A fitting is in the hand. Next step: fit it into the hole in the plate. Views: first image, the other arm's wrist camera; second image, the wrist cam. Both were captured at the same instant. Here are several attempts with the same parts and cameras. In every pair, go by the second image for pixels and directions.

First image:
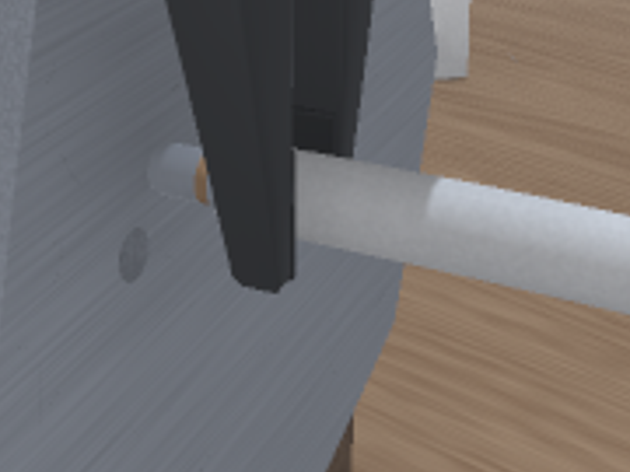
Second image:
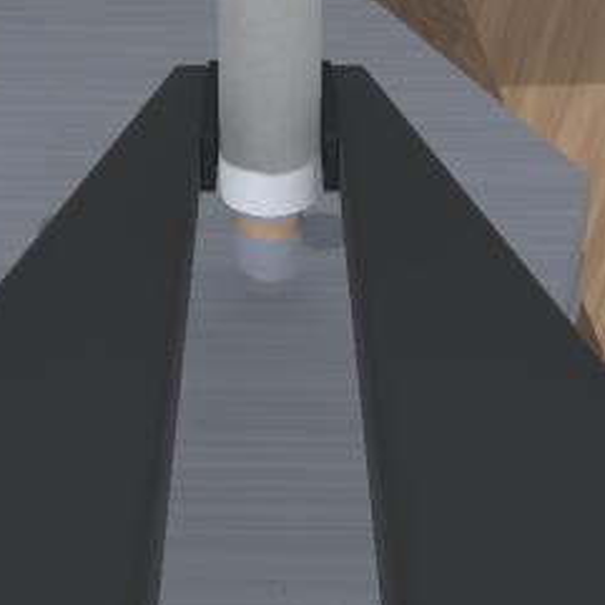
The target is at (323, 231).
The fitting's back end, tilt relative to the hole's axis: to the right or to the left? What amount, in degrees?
Left, 1°
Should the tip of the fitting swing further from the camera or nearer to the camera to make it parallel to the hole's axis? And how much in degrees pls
Further, 1°
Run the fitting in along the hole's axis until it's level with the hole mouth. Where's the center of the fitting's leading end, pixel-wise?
(269, 284)

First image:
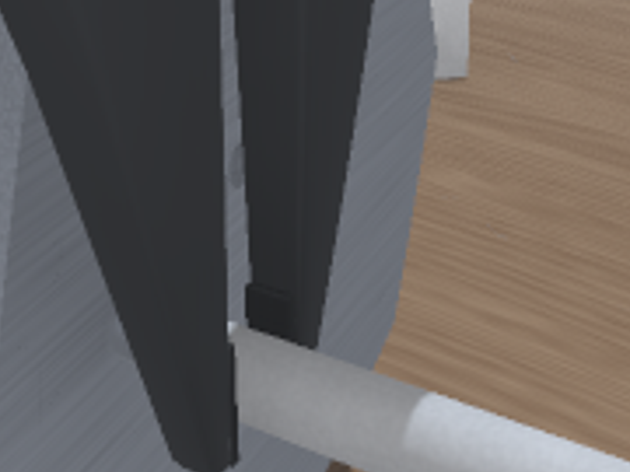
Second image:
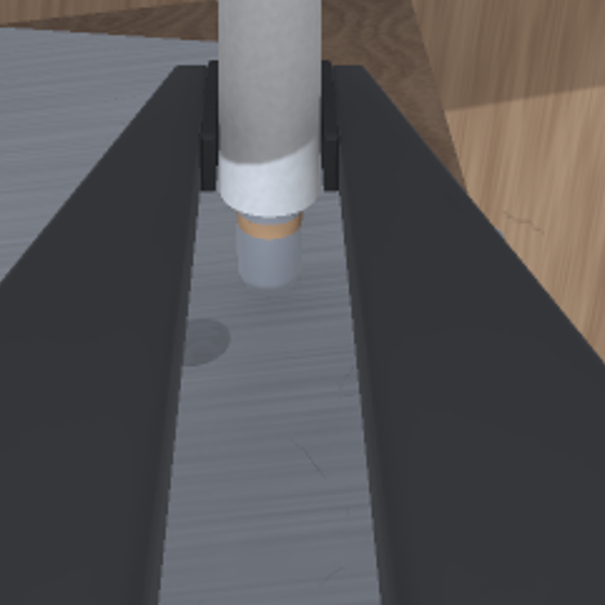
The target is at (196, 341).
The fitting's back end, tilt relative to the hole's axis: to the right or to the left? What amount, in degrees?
Right, 7°
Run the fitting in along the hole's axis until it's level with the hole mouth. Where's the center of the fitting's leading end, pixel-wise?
(272, 297)

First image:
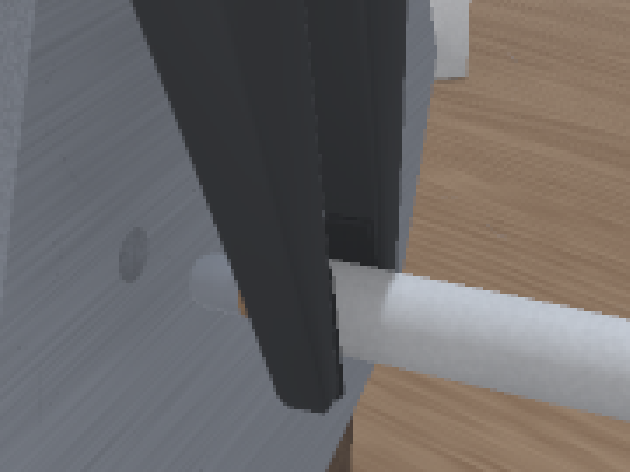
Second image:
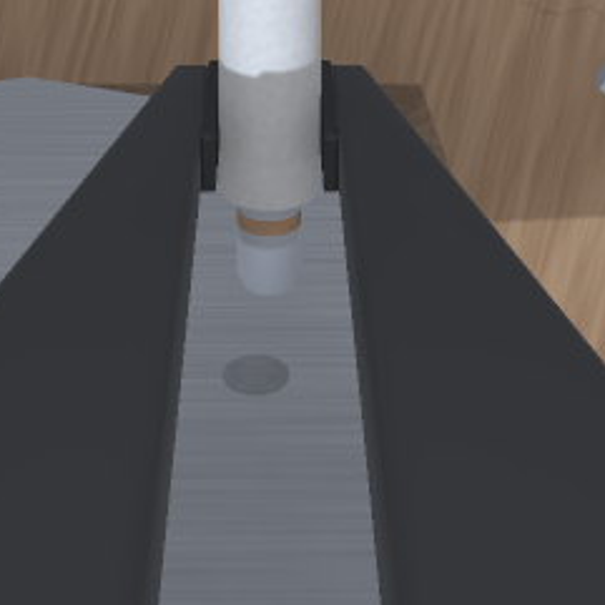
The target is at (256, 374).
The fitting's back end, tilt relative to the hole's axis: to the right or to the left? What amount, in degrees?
0°
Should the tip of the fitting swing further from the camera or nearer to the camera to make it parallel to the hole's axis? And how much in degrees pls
Nearer, 2°
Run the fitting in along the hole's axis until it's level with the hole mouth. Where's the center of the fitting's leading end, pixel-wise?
(268, 373)

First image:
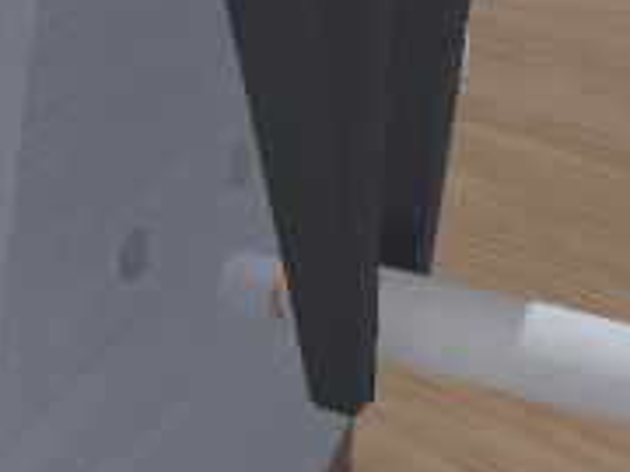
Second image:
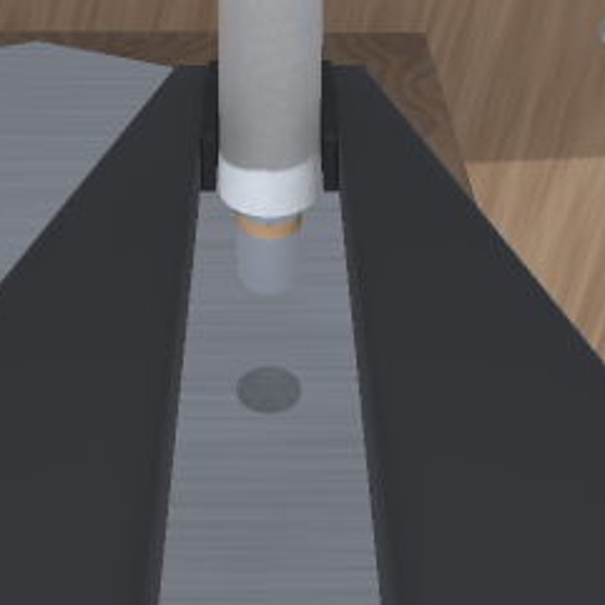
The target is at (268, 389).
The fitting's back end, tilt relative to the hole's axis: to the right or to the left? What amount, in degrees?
0°
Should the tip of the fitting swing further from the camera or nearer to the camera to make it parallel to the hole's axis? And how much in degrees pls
0°
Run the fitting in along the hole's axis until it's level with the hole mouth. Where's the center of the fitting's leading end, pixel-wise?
(267, 389)

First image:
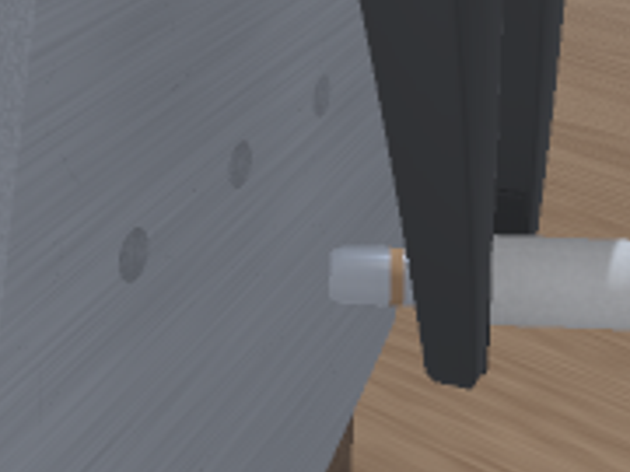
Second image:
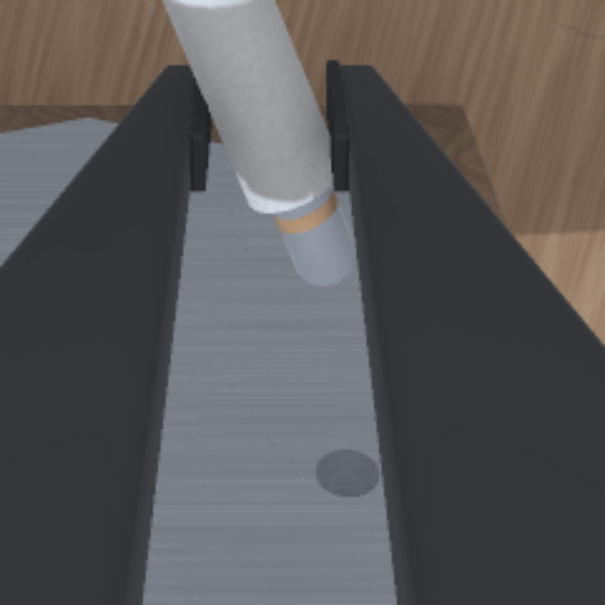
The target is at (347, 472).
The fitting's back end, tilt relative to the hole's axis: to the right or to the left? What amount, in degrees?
Left, 21°
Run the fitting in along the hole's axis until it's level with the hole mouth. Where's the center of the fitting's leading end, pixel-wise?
(329, 488)

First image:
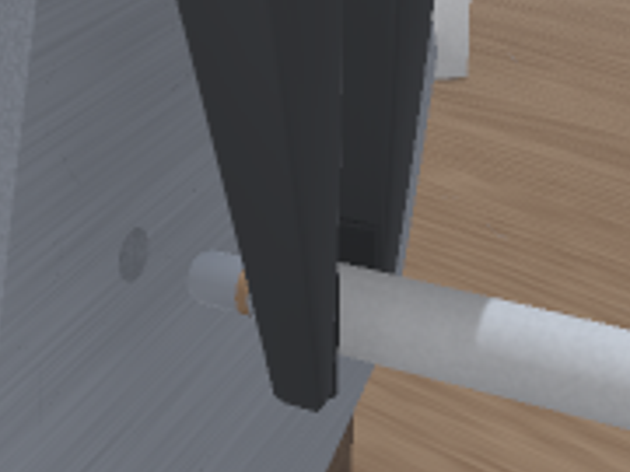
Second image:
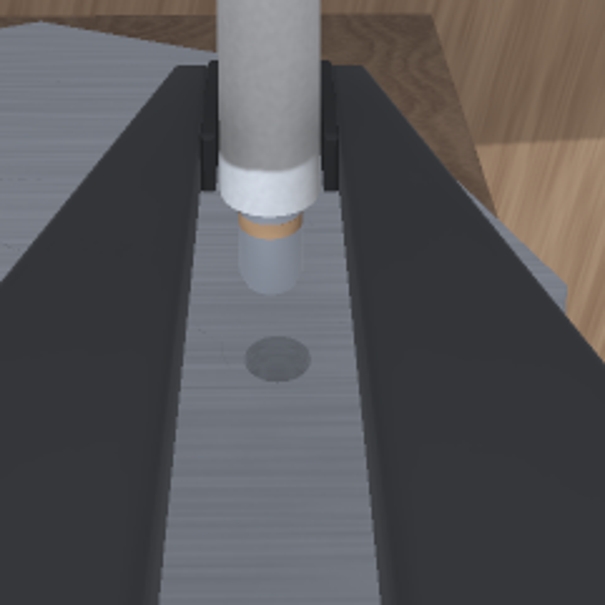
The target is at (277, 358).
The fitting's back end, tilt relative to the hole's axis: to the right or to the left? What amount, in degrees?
0°
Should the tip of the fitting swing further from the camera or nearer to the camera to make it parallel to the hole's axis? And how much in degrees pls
0°
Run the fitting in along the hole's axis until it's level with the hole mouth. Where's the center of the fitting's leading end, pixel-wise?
(271, 351)
